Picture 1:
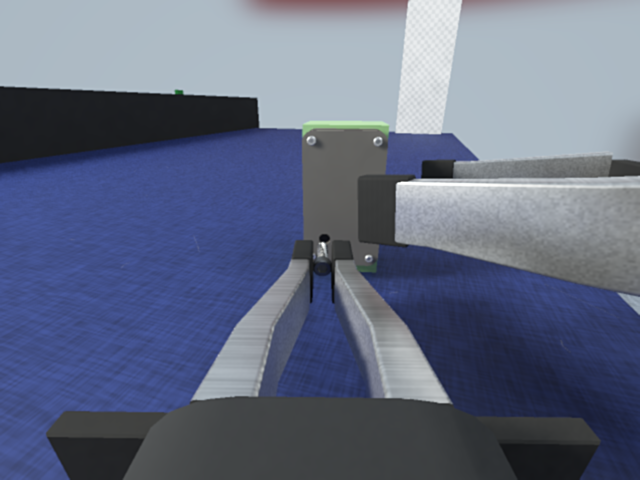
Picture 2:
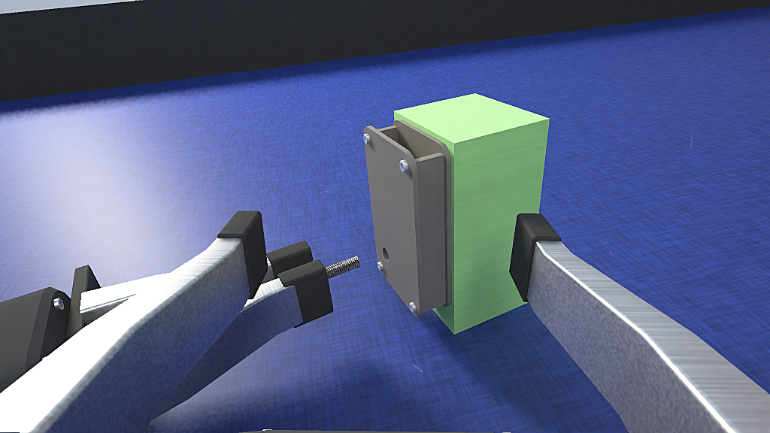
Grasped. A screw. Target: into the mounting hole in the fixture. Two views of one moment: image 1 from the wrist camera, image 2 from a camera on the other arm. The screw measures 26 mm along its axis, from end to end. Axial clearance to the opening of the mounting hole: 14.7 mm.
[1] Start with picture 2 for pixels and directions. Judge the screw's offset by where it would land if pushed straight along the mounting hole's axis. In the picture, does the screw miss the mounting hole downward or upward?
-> It misses upward in the picture.
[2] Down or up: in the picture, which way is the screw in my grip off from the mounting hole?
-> up
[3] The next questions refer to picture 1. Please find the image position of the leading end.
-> (322, 246)
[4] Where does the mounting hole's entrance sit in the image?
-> (324, 239)
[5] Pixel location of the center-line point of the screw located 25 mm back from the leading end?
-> (322, 267)
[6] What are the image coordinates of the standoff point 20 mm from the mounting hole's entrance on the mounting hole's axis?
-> (322, 253)
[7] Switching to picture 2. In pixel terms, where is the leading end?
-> (358, 261)
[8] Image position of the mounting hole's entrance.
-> (385, 254)
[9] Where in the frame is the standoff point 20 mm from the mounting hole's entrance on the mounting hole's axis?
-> (348, 267)
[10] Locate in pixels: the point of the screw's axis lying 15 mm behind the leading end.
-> (329, 272)
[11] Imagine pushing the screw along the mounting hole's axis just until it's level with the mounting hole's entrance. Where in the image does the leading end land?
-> (385, 252)
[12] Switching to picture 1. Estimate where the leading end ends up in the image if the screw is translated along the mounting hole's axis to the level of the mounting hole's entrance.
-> (324, 236)
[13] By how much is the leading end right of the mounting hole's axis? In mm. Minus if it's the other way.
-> -0.3
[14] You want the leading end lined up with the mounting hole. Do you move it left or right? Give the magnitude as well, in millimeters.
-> Right, 0.3 mm
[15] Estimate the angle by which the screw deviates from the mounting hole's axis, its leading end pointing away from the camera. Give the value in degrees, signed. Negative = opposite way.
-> 1
